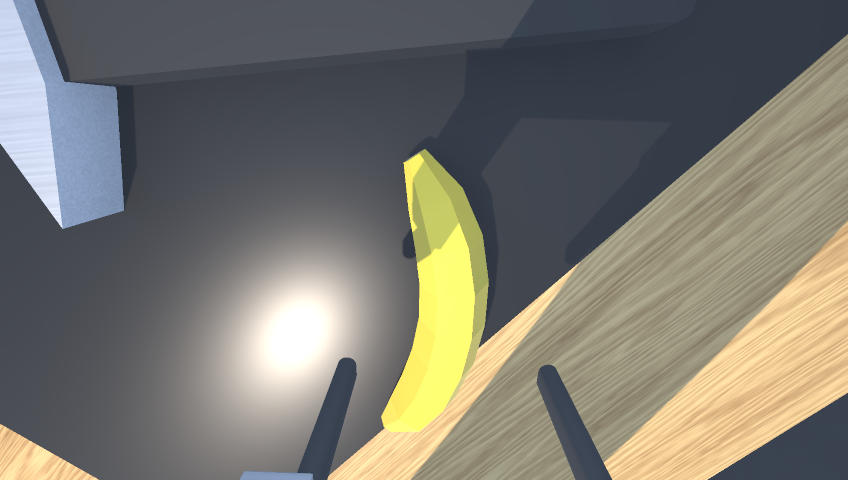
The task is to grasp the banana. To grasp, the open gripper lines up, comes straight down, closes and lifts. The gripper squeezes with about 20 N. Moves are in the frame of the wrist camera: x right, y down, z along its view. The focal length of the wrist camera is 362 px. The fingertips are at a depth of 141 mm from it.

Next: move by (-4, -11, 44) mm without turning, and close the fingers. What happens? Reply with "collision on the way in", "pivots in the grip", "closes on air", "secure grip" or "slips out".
secure grip

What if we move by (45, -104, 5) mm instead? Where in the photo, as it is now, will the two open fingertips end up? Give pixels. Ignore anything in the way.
(471, 106) and (644, 112)

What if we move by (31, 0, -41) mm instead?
(442, 420) and (696, 430)
